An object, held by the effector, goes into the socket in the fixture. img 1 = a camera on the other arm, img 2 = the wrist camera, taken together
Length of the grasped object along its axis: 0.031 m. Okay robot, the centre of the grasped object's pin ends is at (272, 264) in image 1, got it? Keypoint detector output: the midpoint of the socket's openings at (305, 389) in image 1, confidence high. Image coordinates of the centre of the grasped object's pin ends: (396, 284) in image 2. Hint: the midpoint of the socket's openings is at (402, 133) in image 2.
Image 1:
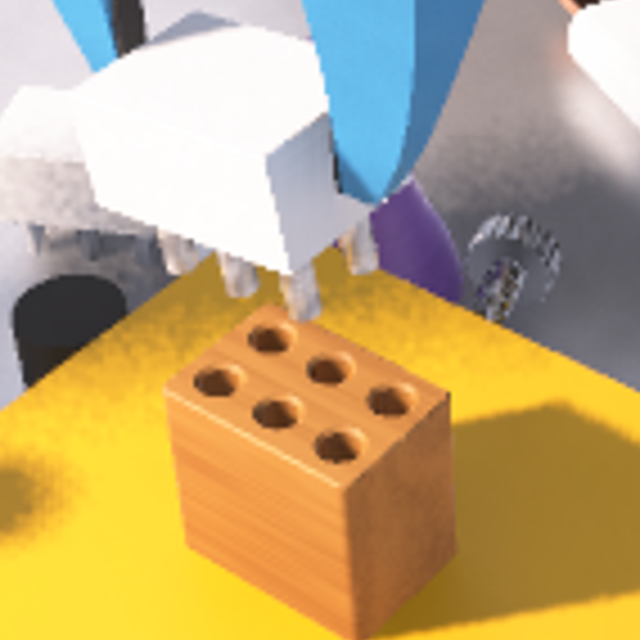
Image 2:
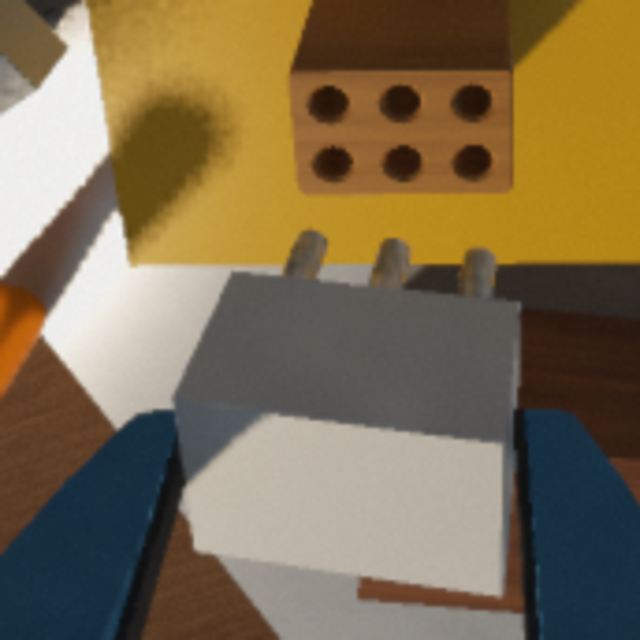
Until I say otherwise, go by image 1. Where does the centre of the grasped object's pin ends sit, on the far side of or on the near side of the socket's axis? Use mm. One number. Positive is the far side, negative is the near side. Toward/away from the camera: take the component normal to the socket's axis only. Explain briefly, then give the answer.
Image 1: leading end at (272, 264), socket at (305, 389)
Image 2: leading end at (396, 284), socket at (402, 133)
Let g be the gap along the axis, d the offset away from image 1's camera, and s the offset to the right in image 1
s ≈ -3.0 mm
In image 1 it looks 18.0 mm out along the axis: 0.74 g + 0.67 d = 18.0
In image 2 it looks 20.4 mm out along the axis: 0.6 g - 0.49 d - 0.63 s = 20.4
Solving: g = 27.8 mm, d = -3.8 mm
So: -3.8
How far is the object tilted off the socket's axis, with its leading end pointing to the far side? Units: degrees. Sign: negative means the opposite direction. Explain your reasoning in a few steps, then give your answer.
If it were straight, the object would be seen about 51° from end-on
It's seen about 56° from end-on
Its tail end leans 56 - 51 = 5° to the far side, so its leading end points to the near side
So: -5
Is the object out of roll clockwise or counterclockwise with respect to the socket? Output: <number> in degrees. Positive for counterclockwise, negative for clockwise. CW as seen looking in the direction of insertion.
-1
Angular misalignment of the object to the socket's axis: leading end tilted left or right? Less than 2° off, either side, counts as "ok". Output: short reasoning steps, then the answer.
Leading end at (272, 264)
30 mm back along its center line: (227, 84)
If it were straight, that would be at (253, 90)
The difference has a component of 25.4 px left
At about 7.53 px/mm, that's 25.4 / 7.53 = 3.4 mm
Its tail end leans asin(3.4 / 30) = 7° that way, so its leading end points right
So: right
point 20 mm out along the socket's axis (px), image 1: (295, 287)
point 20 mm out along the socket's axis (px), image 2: (394, 217)
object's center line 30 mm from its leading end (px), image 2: (341, 493)
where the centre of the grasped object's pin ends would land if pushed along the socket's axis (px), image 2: (407, 157)
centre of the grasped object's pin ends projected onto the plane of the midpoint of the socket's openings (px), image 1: (287, 409)
